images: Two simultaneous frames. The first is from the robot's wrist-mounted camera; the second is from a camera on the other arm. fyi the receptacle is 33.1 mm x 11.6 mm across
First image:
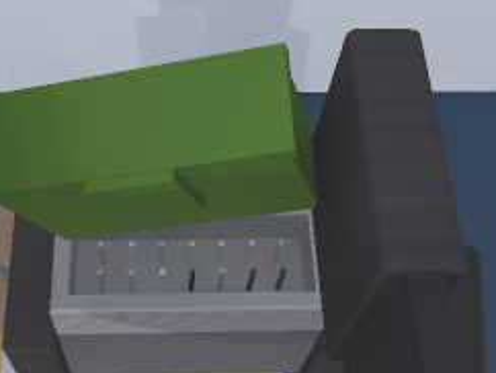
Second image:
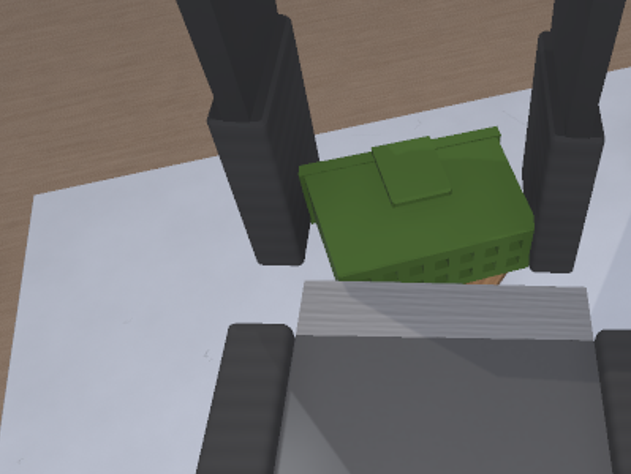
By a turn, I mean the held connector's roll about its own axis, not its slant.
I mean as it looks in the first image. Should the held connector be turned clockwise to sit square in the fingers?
Yes

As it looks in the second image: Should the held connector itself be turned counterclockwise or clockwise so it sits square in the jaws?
Counterclockwise

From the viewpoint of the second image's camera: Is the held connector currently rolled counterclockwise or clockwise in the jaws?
Clockwise
